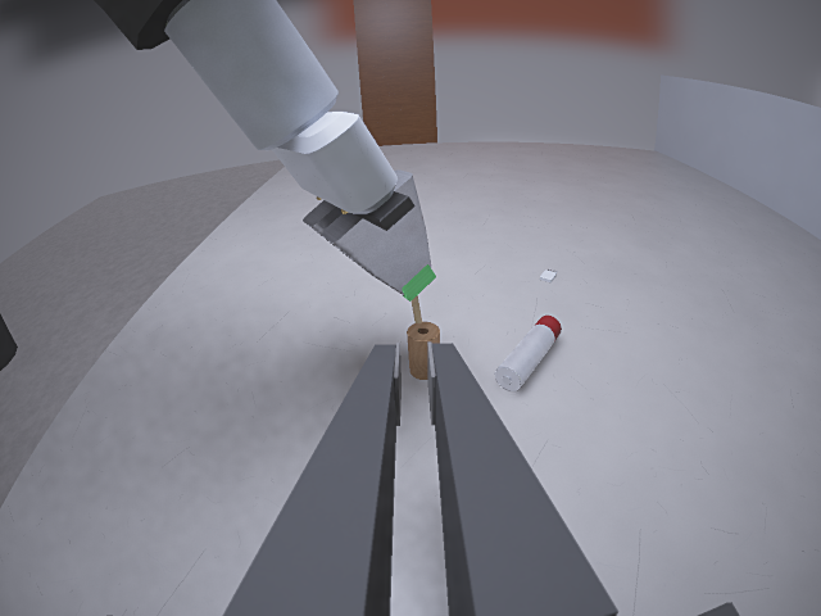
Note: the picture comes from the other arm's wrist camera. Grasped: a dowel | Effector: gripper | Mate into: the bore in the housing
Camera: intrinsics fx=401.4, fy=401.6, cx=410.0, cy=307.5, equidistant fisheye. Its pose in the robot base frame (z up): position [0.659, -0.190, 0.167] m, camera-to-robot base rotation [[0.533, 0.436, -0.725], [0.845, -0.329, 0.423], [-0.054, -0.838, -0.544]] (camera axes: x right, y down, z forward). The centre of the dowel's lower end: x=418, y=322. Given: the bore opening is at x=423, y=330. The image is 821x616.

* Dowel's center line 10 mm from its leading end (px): x=415, y=306
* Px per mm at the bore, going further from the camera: 1.0
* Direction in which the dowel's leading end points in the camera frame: [0.17, 0.93, 0.33]
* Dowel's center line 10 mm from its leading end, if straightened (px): x=417, y=307
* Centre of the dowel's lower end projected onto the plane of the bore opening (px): x=419, y=330
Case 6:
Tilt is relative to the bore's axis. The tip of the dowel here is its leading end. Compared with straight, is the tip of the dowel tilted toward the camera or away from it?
The tip is tilted 13.1° toward the camera.
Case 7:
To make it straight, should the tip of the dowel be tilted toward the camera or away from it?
The tip should be tilted 13.1° away from the camera.
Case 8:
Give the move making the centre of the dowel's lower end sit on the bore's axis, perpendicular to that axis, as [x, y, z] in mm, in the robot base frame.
[1.7, 1.9, 0.0]
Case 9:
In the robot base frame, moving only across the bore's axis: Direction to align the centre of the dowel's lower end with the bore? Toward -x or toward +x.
+x
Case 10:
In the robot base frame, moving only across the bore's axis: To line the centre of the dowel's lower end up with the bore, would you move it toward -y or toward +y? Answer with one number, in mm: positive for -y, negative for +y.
-1.9
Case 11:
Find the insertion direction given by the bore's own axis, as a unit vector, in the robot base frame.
[0.00, 0.00, -1.00]
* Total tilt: 14.7°
